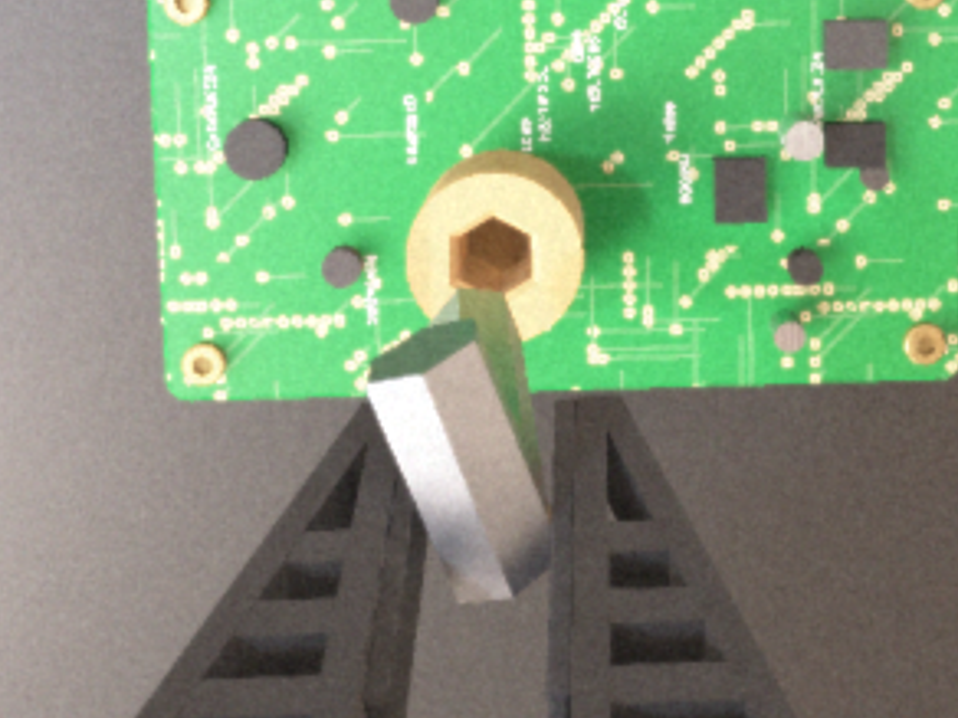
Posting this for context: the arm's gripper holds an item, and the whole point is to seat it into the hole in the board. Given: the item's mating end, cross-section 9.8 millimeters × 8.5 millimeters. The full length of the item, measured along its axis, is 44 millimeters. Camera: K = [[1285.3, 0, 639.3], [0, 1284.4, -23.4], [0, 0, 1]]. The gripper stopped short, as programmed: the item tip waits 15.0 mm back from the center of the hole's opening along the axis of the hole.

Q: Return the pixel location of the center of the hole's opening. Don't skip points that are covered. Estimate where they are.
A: (494, 259)
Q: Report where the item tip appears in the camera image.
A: (474, 326)
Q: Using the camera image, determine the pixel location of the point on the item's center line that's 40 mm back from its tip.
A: (487, 515)
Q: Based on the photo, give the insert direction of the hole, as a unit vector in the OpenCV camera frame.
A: [-0.03, -0.08, 1.00]
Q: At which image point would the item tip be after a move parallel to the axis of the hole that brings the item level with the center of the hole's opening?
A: (487, 281)
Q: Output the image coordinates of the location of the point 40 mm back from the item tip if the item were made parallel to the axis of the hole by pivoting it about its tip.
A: (422, 514)
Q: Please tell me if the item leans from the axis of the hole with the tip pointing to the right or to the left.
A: left
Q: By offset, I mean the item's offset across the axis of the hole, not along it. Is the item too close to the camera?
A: No.
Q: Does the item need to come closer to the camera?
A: Yes.
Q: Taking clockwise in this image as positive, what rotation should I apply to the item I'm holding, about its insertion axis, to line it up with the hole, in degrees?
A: +20°
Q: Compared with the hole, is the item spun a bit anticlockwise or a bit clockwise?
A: anticlockwise
